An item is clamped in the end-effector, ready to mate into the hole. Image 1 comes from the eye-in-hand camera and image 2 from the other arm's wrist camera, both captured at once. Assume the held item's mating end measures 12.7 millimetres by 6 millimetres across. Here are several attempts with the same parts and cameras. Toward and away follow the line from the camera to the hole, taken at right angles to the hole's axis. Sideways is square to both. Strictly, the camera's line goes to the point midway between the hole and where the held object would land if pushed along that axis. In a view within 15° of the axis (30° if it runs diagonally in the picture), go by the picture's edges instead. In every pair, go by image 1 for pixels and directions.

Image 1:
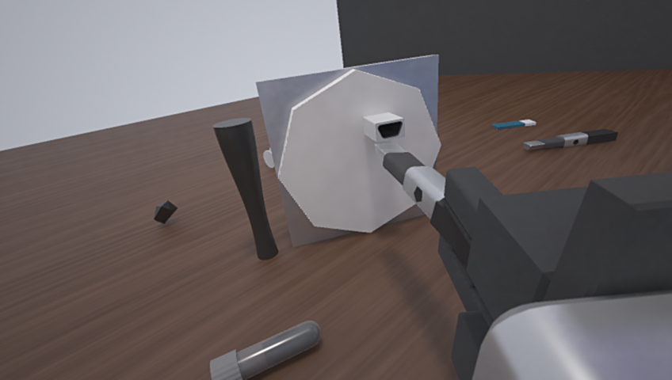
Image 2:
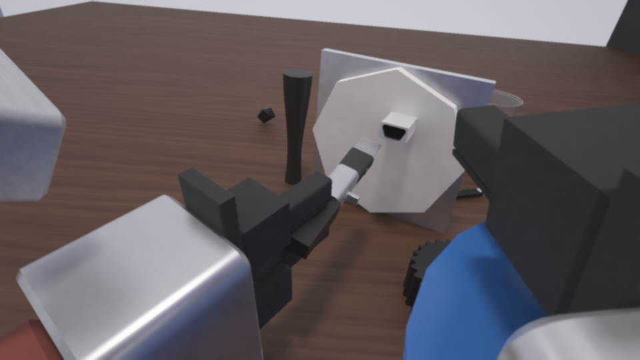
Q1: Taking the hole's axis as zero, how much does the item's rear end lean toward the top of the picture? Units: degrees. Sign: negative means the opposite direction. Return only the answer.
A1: -5
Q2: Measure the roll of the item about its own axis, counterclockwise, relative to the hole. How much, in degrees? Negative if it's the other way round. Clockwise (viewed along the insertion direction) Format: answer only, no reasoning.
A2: -11
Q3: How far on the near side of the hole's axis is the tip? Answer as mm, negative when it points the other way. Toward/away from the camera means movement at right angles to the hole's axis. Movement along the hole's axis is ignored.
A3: 3.7
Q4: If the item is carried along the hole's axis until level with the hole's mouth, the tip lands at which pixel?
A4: (376, 142)
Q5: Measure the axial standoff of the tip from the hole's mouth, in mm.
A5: 12.5

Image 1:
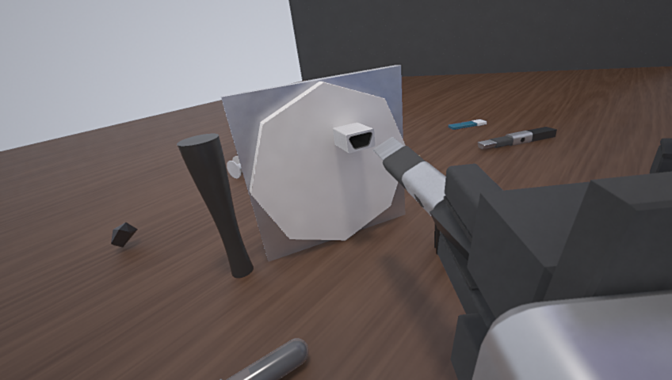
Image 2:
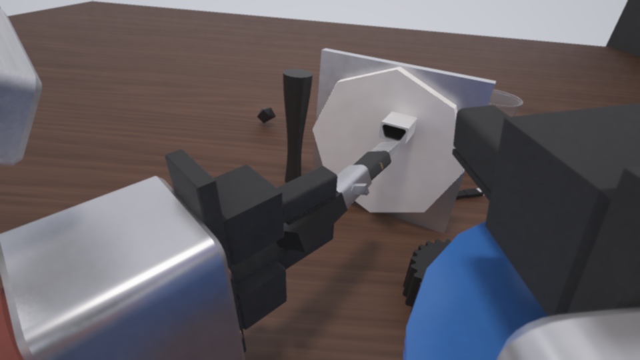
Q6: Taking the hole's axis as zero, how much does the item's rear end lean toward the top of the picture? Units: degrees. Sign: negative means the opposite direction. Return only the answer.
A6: -9
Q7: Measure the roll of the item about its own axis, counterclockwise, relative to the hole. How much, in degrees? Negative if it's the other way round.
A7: 24
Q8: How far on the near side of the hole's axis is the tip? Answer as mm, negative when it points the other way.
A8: -3.8
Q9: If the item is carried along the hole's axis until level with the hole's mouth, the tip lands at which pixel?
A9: (368, 139)
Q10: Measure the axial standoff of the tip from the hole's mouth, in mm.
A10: 18.4

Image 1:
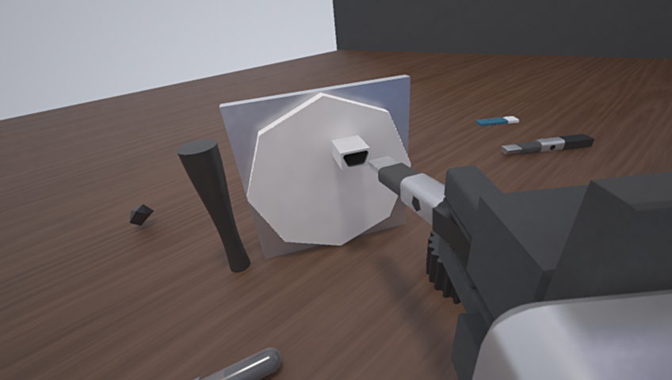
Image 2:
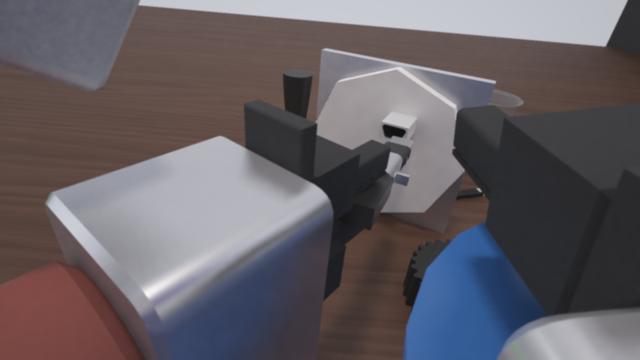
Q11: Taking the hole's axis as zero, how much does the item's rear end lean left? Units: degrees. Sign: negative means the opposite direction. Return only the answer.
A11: -6
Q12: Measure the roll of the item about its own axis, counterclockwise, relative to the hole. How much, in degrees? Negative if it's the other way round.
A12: 0
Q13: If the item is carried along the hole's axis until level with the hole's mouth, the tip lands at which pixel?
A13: (371, 155)
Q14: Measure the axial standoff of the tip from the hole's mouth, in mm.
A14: 11.1

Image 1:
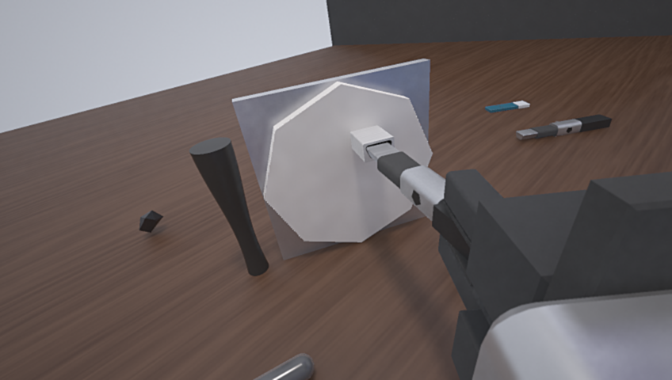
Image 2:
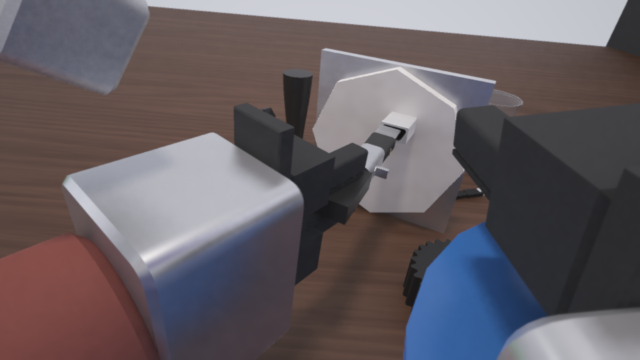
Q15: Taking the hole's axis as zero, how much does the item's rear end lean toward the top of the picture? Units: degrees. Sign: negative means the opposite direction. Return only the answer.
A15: 2
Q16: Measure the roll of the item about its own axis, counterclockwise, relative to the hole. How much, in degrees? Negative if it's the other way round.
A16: -3
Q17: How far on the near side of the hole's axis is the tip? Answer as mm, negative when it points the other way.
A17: 1.9
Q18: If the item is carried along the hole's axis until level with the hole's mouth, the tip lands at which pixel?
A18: (376, 149)
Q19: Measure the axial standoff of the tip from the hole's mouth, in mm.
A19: 1.7

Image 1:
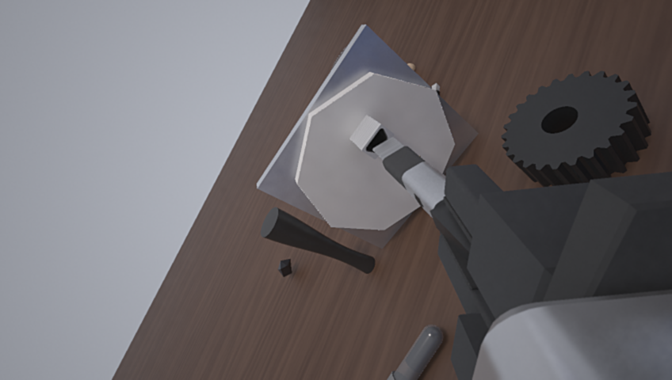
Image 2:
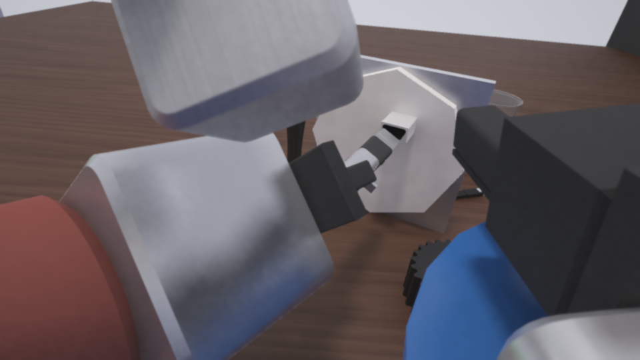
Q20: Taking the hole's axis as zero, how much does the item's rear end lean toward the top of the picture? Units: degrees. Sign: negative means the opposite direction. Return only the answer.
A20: -2
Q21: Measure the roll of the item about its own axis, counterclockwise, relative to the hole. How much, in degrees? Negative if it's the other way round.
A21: -25
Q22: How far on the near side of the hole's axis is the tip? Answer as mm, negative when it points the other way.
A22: 0.1
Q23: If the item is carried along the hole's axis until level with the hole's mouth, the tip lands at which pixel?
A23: (378, 142)
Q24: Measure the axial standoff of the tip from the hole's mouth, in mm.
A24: 8.6
